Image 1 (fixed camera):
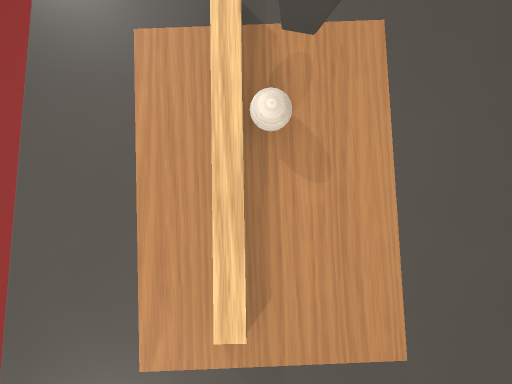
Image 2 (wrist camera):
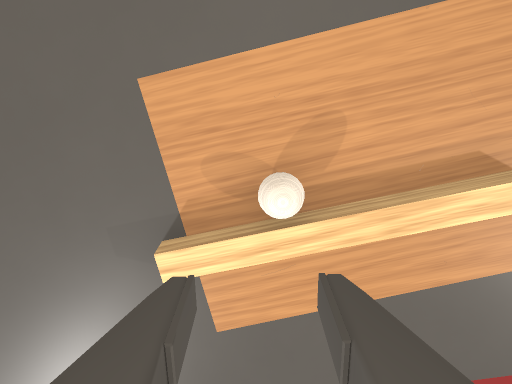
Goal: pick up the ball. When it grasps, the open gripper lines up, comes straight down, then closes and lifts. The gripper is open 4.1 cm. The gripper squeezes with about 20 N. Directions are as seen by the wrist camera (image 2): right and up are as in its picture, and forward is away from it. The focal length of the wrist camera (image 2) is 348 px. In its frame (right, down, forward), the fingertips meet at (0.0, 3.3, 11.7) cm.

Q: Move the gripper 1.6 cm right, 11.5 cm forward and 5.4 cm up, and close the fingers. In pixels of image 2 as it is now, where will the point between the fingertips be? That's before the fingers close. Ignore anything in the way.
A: (279, 160)

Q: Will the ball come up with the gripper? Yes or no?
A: No

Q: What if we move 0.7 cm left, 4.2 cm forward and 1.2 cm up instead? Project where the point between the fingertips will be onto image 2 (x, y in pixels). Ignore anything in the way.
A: (242, 238)

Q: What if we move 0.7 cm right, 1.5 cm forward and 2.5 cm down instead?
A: (276, 346)

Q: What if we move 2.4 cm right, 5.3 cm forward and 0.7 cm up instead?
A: (304, 246)
